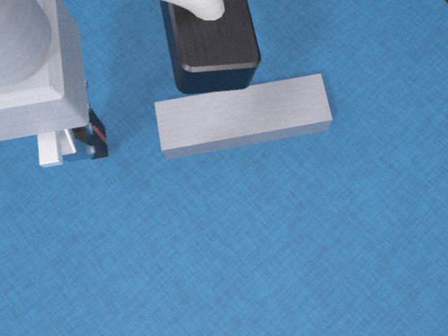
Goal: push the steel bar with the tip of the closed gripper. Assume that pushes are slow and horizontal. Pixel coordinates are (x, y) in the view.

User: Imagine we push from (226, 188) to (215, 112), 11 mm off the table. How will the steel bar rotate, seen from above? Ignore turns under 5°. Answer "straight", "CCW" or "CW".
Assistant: CW
